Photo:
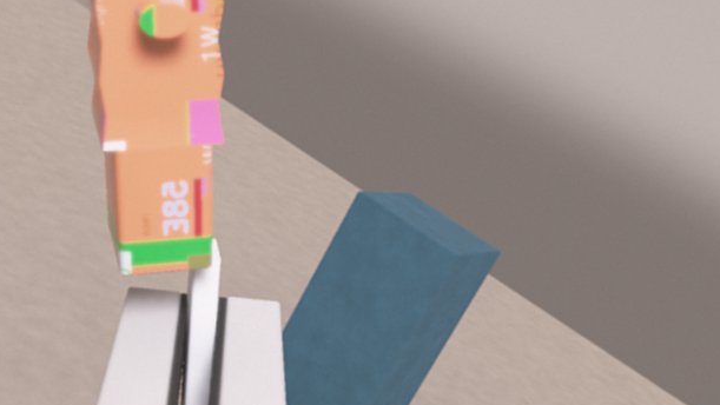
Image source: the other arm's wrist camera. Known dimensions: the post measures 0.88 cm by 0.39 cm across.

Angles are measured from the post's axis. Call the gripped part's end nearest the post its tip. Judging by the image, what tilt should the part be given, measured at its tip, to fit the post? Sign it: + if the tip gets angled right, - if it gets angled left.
-4°
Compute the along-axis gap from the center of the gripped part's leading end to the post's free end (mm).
1 mm
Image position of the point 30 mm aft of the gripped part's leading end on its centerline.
[152, 44]
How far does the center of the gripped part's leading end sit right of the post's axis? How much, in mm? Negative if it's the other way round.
-7
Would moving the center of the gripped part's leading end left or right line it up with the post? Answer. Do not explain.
Right
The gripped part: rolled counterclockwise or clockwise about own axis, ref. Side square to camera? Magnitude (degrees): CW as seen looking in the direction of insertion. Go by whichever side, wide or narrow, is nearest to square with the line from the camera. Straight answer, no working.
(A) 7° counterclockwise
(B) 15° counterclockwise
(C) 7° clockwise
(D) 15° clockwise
A
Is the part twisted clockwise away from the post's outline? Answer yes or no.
No
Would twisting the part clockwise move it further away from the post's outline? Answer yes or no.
No
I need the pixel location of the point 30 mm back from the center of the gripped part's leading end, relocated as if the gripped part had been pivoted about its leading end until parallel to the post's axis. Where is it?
[168, 42]
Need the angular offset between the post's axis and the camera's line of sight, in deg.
68°
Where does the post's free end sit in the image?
[205, 249]
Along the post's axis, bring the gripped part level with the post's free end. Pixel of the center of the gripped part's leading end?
[158, 252]
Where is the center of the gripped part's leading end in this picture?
[158, 245]
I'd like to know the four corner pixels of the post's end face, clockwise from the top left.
[190, 238], [215, 238], [220, 261], [194, 260]
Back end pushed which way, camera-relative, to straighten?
Away from the camera.
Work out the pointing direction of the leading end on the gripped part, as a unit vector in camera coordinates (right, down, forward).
[-0.01, 0.89, 0.46]
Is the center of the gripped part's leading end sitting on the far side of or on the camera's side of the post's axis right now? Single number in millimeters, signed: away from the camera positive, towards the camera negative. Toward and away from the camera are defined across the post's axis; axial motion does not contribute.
-2
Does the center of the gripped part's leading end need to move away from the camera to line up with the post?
Yes
